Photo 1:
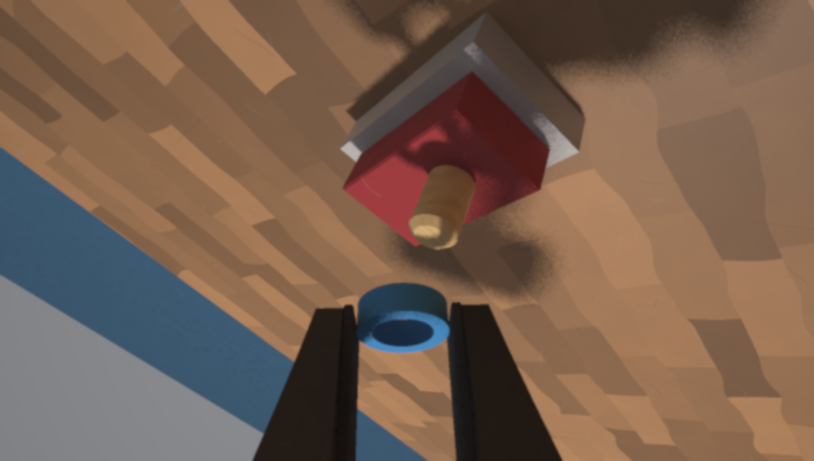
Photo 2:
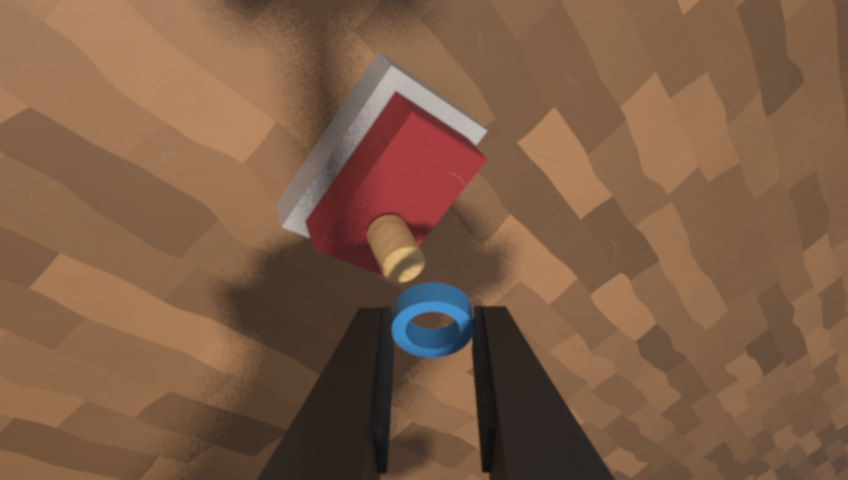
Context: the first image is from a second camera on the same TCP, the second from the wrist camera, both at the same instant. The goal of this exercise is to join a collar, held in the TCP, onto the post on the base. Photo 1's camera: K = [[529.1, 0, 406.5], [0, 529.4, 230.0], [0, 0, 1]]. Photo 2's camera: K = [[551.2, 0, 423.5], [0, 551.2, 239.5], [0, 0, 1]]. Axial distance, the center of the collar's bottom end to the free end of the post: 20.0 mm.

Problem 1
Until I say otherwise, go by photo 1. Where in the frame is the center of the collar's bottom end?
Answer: (402, 305)
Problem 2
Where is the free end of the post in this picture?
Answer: (430, 237)
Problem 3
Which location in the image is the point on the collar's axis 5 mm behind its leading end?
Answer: (402, 324)
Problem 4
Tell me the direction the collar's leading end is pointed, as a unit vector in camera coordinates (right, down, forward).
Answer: [-0.03, -0.80, 0.60]
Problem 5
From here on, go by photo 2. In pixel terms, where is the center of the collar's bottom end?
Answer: (432, 310)
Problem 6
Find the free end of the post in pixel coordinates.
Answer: (406, 269)
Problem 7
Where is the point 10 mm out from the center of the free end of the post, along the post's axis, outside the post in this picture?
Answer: (417, 291)
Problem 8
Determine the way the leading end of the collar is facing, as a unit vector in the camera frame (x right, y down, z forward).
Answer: [0.00, -0.62, 0.79]
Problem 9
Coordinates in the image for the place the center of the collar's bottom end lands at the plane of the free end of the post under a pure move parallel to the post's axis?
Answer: (408, 265)
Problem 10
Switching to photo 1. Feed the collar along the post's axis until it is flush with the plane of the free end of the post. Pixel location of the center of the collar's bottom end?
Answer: (427, 239)
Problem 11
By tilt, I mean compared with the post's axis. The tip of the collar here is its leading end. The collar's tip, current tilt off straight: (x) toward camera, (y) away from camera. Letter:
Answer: y
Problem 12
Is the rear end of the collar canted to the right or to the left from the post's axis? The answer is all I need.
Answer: Right
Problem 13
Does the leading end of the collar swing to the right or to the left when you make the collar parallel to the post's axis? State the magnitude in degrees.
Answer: 19.5° right
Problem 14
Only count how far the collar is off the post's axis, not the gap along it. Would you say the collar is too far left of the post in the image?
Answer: Yes
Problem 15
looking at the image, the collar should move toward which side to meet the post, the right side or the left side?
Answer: the right side
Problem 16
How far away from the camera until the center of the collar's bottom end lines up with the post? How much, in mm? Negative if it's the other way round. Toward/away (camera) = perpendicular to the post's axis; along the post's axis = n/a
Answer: -1.5
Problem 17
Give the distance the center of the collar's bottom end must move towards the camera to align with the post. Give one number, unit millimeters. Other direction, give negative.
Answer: 1.5
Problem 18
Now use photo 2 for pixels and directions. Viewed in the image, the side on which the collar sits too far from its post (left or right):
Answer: Right
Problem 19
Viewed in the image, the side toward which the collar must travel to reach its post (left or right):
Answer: Left
